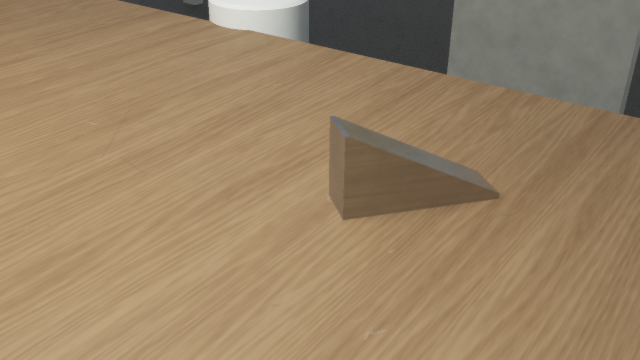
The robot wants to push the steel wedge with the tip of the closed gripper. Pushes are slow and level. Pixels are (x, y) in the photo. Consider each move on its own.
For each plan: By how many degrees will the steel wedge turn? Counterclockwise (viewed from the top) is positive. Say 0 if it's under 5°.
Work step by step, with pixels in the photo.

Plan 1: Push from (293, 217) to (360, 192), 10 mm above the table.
Center of mass: (393, 173)
The line of the push goes through the center of mass.
That leaves almost no lever to turn it.
Answer: 0

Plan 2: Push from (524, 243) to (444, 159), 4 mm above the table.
Center of mass: (393, 173)
Looking along the push, its line passes 39 mm right of the center of mass.
Pushing on the right turns it counterclockwise.
Answer: 45

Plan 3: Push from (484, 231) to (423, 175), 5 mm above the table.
Center of mass: (393, 173)
Looking along the push, its line passes 21 mm right of the center of mass.
Pushing on the right turns it counterclockwise.
Answer: 41

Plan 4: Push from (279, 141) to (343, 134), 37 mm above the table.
Center of mass: (393, 173)
The line of the push goes through the center of mass.
That leaves almost no lever to turn it.
Answer: 0

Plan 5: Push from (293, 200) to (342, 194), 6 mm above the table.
Center of mass: (393, 173)
The line of the push goes through the center of mass.
That leaves almost no lever to turn it.
Answer: 0
